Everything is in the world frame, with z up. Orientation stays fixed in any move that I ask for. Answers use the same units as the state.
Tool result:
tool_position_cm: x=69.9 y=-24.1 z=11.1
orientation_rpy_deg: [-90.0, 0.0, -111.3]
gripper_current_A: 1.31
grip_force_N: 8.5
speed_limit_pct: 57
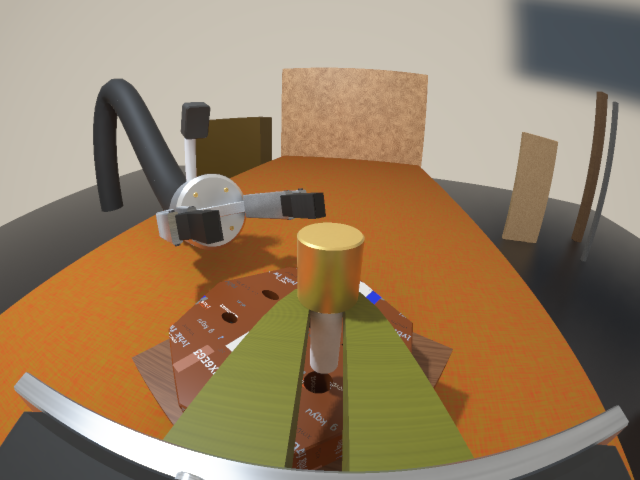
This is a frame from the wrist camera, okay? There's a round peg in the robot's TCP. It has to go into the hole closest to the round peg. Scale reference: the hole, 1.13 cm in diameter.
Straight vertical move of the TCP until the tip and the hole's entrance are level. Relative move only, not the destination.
x=0.0 y=0.0 z=-1.1
